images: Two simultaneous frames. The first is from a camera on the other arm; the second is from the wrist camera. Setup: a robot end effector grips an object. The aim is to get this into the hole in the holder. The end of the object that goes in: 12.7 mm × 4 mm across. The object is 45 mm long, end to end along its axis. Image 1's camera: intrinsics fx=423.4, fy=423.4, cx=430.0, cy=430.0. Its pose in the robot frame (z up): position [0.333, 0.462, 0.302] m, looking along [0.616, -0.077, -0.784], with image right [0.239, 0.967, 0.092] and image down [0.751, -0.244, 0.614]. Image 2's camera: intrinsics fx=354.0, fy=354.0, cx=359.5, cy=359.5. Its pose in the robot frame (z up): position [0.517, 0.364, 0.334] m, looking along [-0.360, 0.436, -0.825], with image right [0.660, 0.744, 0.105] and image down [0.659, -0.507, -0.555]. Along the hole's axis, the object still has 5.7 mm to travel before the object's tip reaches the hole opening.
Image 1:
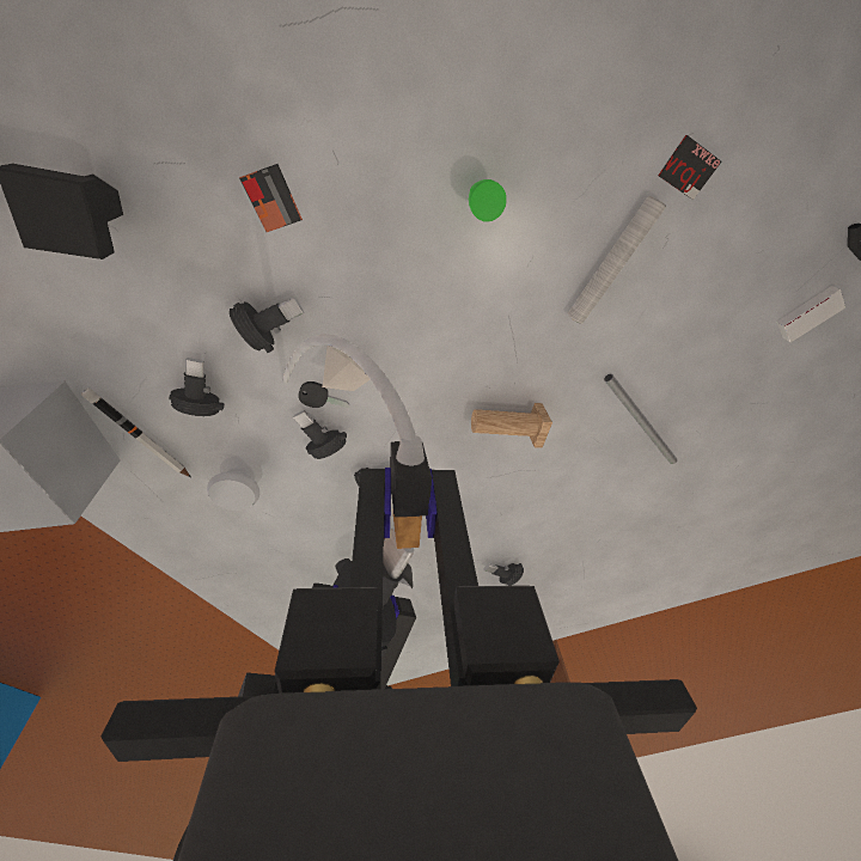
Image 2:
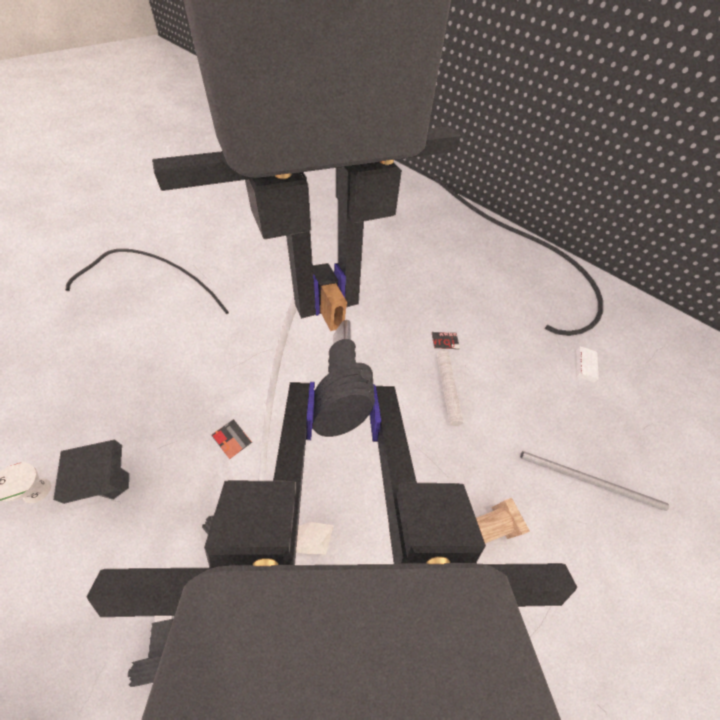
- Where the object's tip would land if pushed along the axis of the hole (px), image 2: [337, 320]
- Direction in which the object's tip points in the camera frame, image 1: [0.43, -0.79, -0.43]
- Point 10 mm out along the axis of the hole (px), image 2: [346, 332]
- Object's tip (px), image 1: [403, 538]

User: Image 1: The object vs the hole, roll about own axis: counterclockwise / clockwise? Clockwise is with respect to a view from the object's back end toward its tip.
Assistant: Clockwise

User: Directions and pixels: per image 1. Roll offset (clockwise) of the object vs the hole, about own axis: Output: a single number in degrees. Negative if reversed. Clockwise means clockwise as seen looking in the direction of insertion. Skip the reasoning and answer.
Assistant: +23
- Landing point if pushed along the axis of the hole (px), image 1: [404, 526]

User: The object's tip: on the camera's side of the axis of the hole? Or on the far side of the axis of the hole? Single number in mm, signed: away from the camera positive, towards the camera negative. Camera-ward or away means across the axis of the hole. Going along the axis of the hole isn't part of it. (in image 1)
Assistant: +1.8
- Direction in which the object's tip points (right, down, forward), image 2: [-0.03, -0.77, 0.64]
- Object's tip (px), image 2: [342, 328]
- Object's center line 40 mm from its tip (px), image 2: [341, 405]
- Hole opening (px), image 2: [338, 317]

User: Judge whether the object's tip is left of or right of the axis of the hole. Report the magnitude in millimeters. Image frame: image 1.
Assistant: Left, 0.5 mm
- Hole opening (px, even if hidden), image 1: [405, 530]

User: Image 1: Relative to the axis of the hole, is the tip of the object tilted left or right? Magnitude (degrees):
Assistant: Right, 21°

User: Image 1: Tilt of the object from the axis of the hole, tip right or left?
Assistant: Right

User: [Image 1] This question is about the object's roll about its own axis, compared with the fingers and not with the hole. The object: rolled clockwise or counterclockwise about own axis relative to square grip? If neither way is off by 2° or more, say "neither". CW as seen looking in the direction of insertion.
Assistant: Clockwise
